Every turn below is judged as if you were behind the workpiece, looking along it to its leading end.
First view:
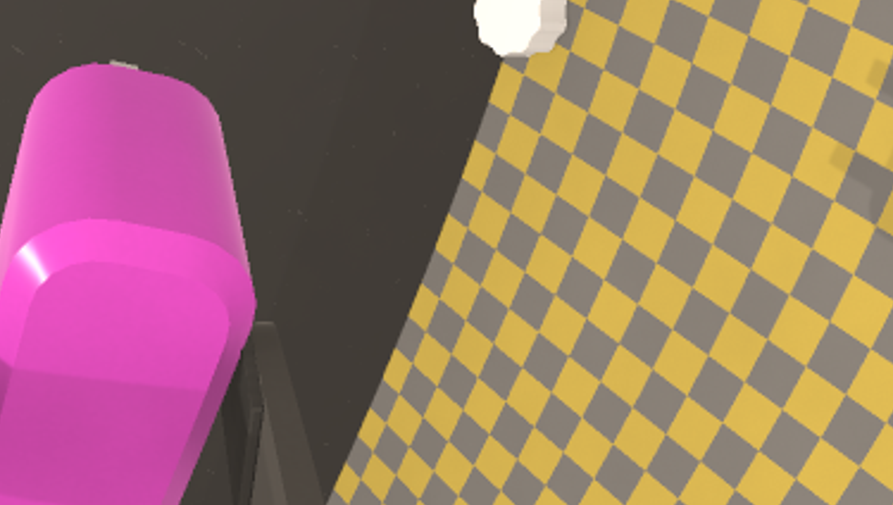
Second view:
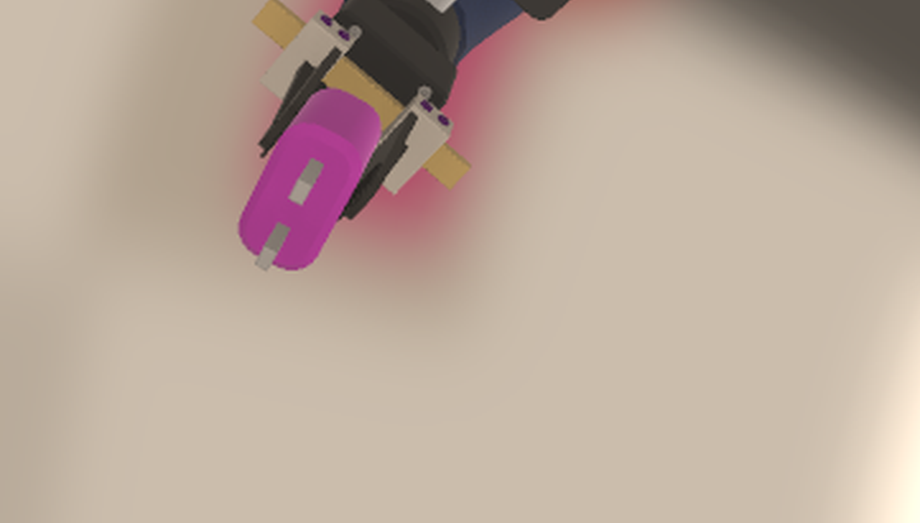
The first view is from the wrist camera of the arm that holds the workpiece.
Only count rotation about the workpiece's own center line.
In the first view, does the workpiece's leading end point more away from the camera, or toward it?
Away
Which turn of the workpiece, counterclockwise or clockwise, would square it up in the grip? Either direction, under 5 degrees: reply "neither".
Counterclockwise
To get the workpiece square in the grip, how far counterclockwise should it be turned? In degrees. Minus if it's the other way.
+13
